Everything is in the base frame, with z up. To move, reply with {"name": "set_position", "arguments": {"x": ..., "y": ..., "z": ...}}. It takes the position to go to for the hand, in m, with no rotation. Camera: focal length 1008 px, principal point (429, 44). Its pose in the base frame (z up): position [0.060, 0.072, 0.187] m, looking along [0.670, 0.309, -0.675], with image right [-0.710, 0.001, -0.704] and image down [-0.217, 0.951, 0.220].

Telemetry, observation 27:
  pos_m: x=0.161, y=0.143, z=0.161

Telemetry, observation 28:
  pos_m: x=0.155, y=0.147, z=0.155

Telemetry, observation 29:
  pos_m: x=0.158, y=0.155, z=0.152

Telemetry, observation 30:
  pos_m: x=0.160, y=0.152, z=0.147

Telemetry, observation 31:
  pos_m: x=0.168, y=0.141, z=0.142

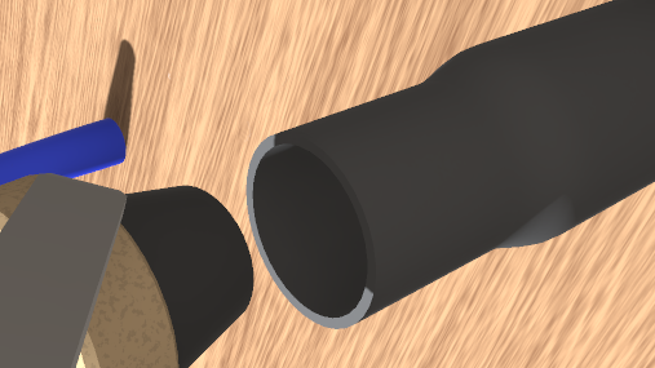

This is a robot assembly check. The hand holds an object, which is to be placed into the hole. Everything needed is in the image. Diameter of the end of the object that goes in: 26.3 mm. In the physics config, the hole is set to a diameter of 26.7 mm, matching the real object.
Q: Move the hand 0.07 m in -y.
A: {"name": "set_position", "arguments": {"x": 0.168, "y": 0.071, "z": 0.142}}
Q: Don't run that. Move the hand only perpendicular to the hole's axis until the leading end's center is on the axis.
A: {"name": "set_position", "arguments": {"x": 0.165, "y": 0.142, "z": 0.142}}
